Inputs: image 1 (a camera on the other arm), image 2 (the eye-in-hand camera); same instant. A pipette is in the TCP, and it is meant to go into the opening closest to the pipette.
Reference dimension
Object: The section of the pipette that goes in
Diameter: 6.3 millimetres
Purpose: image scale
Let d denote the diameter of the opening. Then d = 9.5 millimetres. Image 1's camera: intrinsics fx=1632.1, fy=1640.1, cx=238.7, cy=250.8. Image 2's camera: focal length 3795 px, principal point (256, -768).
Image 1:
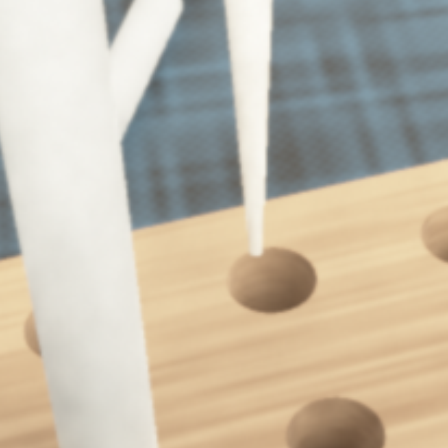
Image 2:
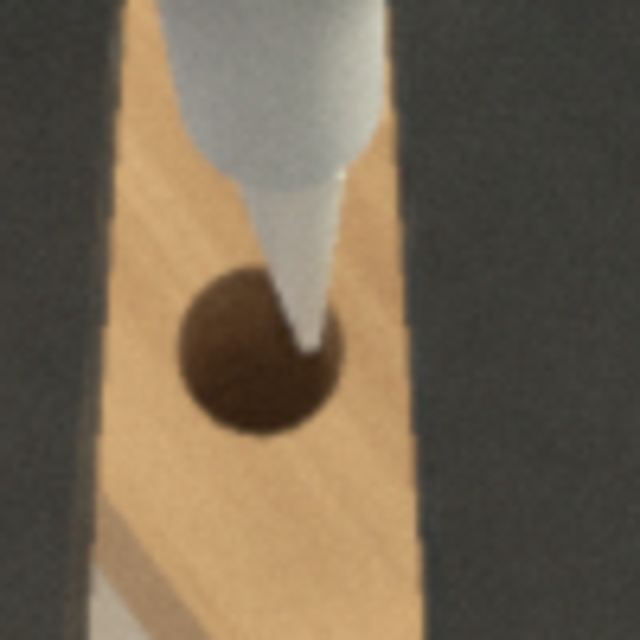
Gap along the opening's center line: 6.4 mm

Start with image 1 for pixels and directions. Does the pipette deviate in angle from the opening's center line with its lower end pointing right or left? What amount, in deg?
1 degree left
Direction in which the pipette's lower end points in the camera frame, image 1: [0.03, 0.73, 0.69]
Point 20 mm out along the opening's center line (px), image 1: (265, 133)
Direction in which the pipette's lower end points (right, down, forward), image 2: [0.03, 0.45, 0.89]
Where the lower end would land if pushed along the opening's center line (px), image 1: (257, 295)
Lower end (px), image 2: (309, 337)

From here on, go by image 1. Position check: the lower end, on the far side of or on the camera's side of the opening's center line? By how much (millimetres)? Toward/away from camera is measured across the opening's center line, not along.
2.2 mm to the camera's side

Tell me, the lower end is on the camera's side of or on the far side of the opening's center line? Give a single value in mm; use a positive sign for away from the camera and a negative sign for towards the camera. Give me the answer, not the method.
-2.2
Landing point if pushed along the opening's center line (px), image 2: (307, 359)
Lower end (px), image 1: (255, 251)
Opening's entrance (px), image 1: (271, 279)

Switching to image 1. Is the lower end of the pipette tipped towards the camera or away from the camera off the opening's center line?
Towards

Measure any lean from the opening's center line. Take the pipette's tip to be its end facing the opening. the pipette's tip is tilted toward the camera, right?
yes

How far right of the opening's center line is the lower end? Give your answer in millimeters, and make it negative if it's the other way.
-1.5
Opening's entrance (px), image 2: (260, 349)
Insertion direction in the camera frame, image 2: [0.00, 0.45, 0.89]
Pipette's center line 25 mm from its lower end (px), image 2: (297, 240)
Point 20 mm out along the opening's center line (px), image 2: (261, 277)
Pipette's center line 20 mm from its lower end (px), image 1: (251, 92)
